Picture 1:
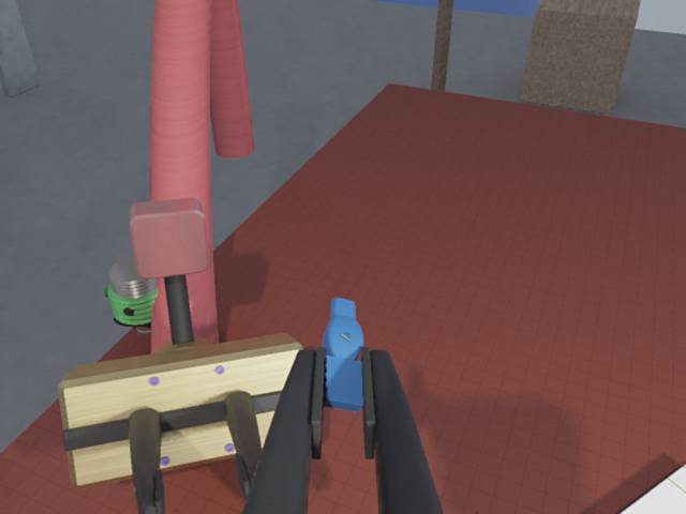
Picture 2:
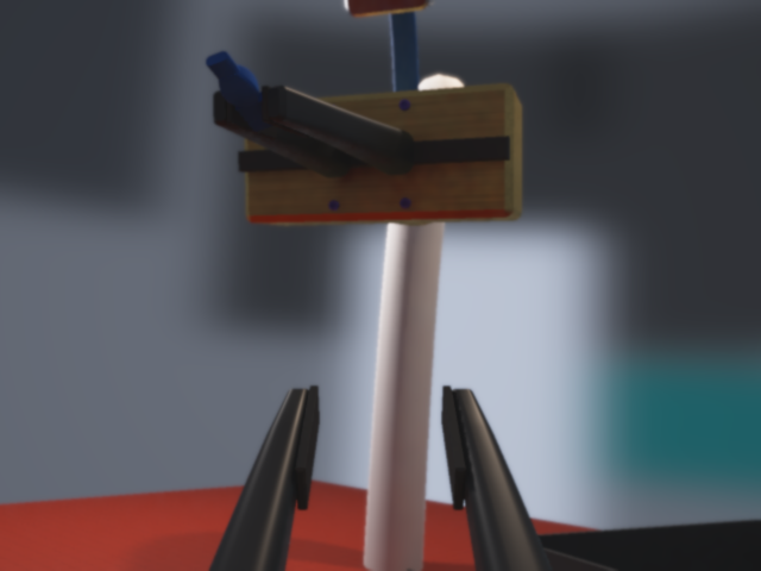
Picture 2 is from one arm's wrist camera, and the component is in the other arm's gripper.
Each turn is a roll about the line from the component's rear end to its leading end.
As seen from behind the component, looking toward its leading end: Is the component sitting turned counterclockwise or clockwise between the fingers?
clockwise
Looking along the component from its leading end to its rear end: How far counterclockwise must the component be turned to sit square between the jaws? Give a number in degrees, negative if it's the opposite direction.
-17
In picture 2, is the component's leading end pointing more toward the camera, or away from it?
toward
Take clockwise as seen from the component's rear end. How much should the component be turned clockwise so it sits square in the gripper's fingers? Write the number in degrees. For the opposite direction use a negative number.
-17
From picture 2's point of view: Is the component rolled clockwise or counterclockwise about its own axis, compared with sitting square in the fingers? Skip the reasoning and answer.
counterclockwise
